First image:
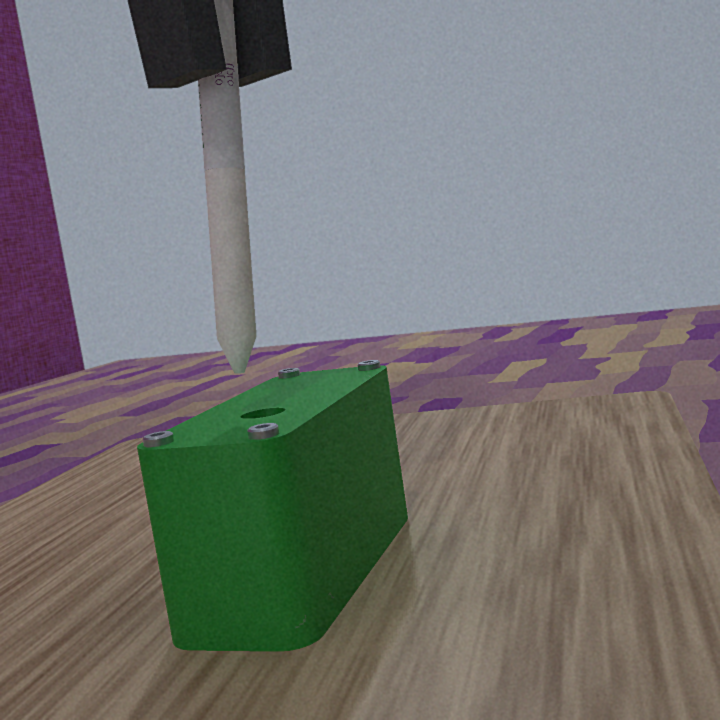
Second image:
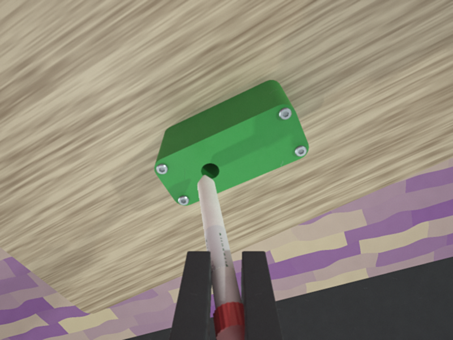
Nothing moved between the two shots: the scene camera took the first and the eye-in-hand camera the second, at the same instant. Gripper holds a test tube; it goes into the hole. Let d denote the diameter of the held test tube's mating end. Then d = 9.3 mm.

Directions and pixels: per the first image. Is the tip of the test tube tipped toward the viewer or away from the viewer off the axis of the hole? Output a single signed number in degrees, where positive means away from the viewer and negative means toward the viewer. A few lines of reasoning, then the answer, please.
Tip at [239, 373]
50 mm back along its center line: [224, 159]
If it were straight, that would be at [204, 158]
The difference has a component of 1.9 px away from the viewer
At about 0.46 px/mm, that's 1.9 / 0.46 = 4.1 mm
Its back end leans asin(4.1 / 50) = 5° that way, so its tip points toward the viewer
=> -5
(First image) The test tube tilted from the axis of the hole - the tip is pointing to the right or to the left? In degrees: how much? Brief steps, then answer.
Tip at [239, 373]
50 mm back along its center line: [224, 159]
If it were straight, that would be at [204, 158]
The difference has a component of 19.6 px to the right
At about 4.37 px/mm, that's 19.6 / 4.37 = 4.5 mm
Its back end leans asin(4.5 / 50) = 5° that way, so its tip points to the left
=> 5° left
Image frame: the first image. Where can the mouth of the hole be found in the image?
[262, 413]
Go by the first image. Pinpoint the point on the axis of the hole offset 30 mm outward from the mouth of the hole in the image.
[242, 288]
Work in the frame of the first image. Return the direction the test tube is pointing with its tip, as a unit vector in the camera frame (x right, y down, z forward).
[0.07, 1.00, 0.04]
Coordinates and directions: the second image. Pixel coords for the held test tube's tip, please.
[204, 176]
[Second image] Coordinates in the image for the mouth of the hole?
[210, 171]
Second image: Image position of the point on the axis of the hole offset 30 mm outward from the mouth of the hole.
[209, 201]
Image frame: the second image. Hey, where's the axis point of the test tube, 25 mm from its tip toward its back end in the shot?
[209, 203]
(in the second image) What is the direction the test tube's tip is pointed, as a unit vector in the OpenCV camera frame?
[-0.15, -0.50, 0.85]
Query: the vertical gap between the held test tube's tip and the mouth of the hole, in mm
10.3
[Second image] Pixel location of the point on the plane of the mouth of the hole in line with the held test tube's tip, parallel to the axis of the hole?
[205, 167]
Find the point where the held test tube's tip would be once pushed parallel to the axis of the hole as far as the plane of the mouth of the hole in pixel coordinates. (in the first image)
[246, 415]
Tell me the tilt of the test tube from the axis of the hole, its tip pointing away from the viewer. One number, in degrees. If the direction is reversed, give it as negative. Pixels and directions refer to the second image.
1
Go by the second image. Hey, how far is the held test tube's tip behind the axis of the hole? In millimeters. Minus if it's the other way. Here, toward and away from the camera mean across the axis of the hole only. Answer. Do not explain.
-2.4
